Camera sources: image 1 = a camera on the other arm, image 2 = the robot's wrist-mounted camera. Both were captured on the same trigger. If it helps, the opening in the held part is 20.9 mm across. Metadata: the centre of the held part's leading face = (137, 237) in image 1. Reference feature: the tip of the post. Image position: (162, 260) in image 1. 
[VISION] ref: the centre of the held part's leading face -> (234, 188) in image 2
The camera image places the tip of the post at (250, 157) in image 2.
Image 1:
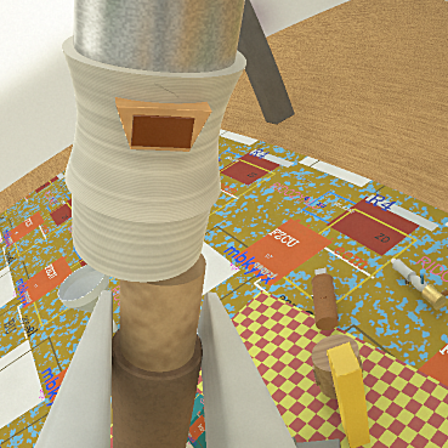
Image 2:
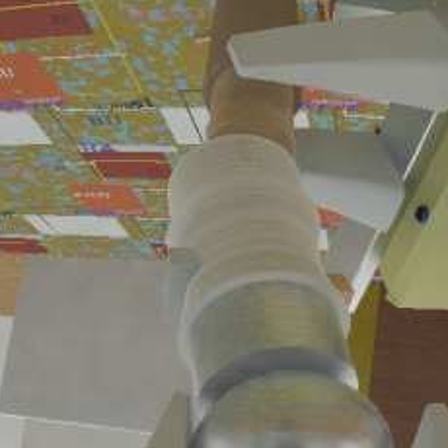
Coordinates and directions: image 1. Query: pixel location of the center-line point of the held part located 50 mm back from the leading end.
(157, 18)
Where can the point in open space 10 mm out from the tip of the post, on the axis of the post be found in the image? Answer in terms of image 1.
(165, 222)
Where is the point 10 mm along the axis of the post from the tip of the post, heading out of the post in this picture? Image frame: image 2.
(249, 184)
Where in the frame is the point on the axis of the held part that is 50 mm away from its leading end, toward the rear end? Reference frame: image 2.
(269, 357)
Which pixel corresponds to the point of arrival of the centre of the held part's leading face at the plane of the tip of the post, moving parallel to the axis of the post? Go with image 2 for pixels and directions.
(235, 175)
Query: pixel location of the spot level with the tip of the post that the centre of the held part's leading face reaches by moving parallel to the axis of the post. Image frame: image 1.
(137, 255)
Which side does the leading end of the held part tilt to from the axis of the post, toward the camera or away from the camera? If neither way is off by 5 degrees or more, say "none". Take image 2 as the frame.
none
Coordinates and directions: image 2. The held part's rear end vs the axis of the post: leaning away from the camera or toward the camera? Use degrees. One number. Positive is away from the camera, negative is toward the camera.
-1
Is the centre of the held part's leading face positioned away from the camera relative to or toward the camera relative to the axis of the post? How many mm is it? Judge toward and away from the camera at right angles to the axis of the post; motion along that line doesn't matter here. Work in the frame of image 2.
away, 5 mm
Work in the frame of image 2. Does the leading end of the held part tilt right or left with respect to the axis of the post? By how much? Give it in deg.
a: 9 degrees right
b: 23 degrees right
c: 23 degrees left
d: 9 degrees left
d
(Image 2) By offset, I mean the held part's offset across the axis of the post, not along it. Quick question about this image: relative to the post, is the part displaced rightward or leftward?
It's displaced leftward.
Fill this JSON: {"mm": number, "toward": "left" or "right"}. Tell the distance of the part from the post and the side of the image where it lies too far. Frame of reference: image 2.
{"mm": 3, "toward": "left"}
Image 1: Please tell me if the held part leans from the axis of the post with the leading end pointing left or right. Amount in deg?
left, 4 degrees
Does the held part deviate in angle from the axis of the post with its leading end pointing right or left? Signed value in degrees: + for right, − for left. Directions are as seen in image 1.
-4
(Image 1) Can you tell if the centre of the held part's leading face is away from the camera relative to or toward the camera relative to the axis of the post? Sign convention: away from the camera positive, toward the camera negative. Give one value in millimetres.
2
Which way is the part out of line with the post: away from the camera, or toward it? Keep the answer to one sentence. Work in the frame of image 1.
It is out of line away from the camera.
